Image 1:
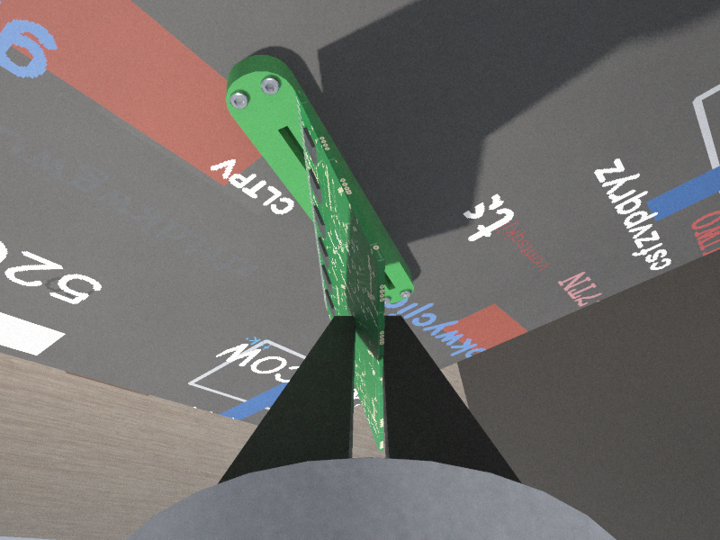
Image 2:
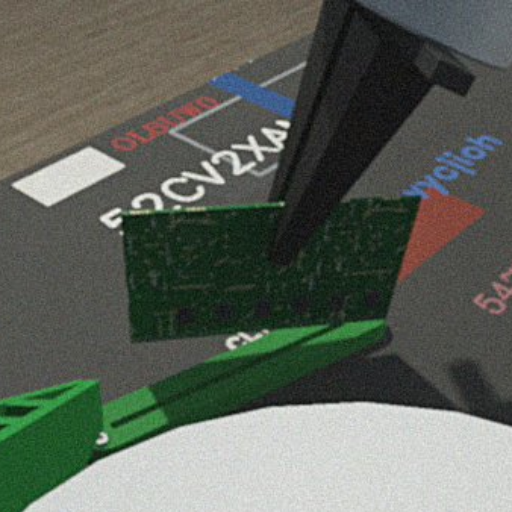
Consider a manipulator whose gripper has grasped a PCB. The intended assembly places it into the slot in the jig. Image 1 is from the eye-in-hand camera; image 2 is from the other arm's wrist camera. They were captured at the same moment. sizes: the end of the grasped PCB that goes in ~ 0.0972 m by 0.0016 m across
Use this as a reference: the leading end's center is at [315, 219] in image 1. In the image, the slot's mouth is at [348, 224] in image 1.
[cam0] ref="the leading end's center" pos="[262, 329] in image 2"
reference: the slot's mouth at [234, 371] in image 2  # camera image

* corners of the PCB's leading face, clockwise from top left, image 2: [137, 339], [378, 317], [379, 320], [138, 343]
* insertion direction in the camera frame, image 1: [-0.12, -0.79, 0.60]
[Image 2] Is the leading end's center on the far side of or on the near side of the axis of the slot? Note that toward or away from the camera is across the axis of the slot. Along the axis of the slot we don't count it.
far side
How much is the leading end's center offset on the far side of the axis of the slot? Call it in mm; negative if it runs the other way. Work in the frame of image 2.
13.4
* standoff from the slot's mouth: 7.9 mm
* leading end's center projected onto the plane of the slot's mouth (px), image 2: [263, 345]
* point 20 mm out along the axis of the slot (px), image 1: [354, 266]
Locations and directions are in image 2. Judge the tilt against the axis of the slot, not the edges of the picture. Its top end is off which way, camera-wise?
Toward the camera.
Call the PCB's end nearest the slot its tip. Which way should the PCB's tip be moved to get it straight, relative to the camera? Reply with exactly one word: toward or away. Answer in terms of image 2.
toward
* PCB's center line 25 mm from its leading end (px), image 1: [336, 270]
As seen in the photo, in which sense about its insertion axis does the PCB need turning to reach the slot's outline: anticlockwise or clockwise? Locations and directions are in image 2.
anticlockwise
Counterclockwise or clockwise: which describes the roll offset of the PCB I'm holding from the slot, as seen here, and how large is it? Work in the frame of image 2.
Clockwise, 22°.
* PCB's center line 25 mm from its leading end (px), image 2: [268, 287]
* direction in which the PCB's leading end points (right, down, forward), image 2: [-0.16, 0.57, 0.81]
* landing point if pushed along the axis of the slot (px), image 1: [313, 202]
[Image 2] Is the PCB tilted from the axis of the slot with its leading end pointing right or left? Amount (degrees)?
5 degrees left
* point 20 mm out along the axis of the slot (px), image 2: [231, 330]
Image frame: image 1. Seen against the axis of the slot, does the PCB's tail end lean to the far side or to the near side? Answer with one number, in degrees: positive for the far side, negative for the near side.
-3
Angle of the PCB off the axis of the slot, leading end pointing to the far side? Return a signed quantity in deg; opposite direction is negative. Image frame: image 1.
3
